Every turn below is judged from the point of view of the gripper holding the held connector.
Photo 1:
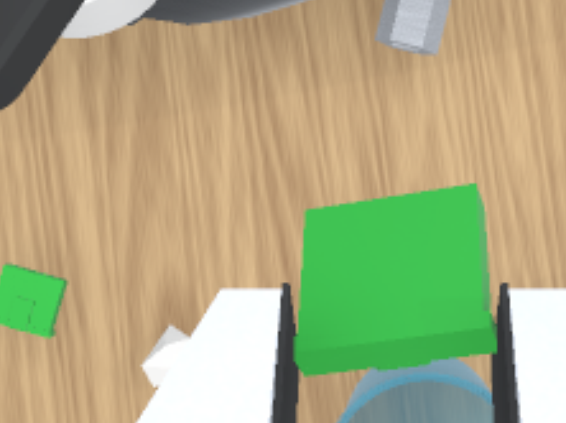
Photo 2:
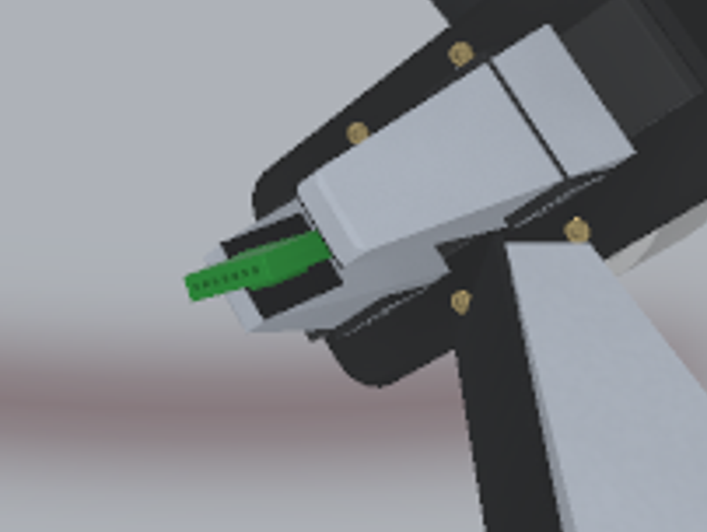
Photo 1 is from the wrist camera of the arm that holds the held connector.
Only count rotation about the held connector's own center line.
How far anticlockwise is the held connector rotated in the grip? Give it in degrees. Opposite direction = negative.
15

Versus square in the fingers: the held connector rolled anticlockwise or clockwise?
anticlockwise
